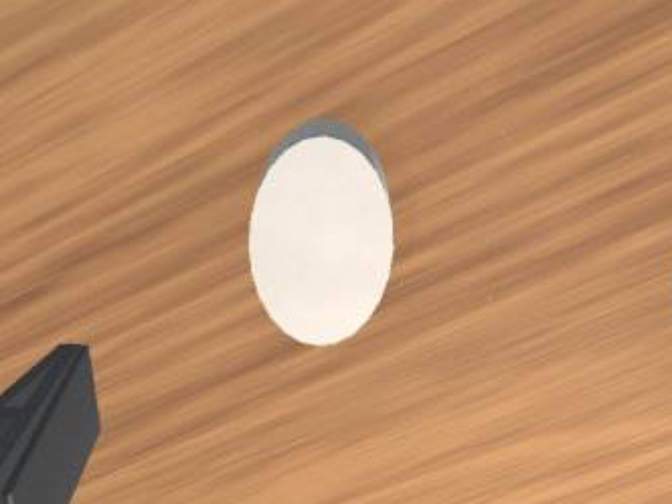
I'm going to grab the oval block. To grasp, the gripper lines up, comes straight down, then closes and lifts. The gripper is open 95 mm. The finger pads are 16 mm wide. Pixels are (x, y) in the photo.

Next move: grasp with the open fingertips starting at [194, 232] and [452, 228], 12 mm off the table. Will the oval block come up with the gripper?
Yes.
